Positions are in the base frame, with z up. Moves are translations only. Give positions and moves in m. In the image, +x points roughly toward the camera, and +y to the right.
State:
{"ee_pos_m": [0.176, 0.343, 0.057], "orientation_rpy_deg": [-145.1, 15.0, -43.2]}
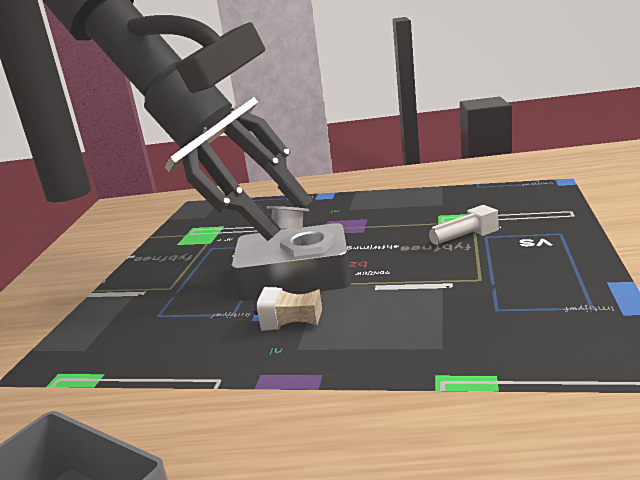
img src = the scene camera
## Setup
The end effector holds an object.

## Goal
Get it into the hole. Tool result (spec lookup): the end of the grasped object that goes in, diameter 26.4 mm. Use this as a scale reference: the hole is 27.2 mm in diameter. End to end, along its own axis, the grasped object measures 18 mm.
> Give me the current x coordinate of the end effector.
0.176
